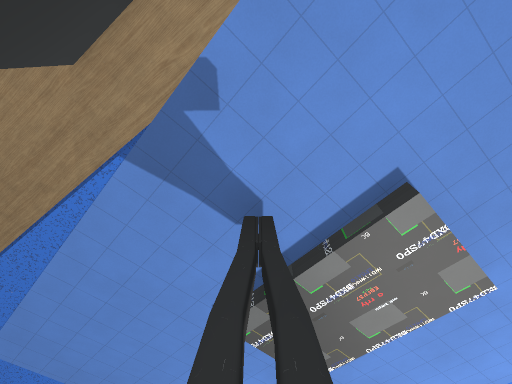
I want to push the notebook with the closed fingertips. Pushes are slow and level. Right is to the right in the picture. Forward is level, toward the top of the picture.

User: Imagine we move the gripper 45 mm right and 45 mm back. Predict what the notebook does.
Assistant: It slides along with almost no turn.

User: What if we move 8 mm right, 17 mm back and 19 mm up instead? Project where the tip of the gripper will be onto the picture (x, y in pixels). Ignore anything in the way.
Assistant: (272, 274)

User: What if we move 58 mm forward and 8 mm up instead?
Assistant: (259, 131)
